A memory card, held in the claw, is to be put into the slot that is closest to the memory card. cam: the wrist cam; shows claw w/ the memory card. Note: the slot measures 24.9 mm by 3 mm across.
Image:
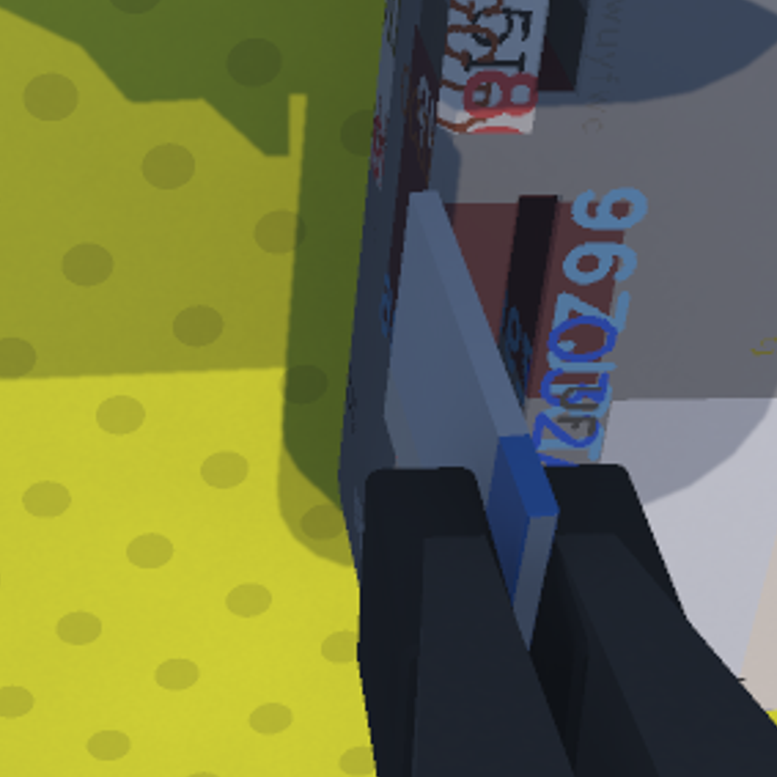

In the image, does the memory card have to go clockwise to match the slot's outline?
Yes.
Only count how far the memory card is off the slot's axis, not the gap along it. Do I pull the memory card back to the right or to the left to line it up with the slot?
right
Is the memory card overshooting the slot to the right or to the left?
left
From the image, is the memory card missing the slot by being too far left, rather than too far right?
Yes
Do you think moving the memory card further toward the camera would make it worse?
Yes
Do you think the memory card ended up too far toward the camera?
Yes
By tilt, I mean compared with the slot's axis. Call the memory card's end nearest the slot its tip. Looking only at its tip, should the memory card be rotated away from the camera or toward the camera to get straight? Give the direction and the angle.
Away from the camera, 9°
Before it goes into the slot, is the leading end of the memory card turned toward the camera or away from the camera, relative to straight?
toward
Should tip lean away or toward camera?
away
